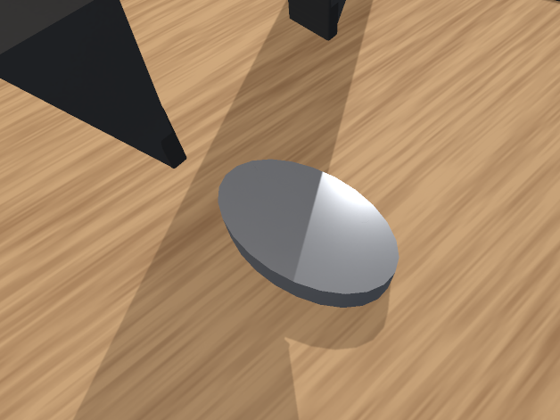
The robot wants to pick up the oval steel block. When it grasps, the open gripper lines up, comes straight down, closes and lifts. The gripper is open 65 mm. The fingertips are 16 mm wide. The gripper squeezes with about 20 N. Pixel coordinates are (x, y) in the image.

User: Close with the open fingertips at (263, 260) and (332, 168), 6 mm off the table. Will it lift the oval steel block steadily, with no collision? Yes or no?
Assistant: No
